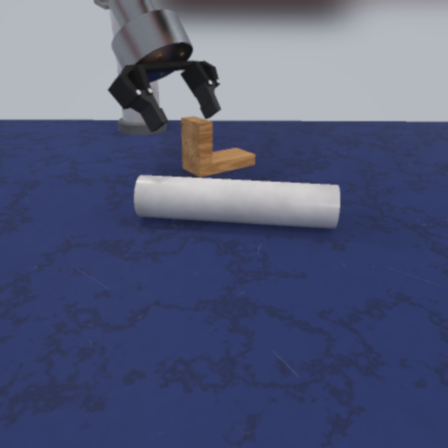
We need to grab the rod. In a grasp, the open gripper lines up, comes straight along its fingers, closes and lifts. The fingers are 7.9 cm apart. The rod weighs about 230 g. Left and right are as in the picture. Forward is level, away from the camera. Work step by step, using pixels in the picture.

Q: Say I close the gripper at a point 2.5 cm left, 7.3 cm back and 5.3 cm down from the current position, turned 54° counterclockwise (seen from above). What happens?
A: Open fingertips: (152, 176) and (165, 203)
Their height above the table: 3.0 cm
Way in: clear.
The fingers overlap it by 2.0 cm from their tips.
Width at the pads: 4.5 cm
Once gripped, the pads press on it about 25° from head-on.
Weight: about 230 g
Center of mass: (235, 201)
That's more twist than the pads can resist.
Answer: It swings in the fingers, since they grip too far from its center of mass.
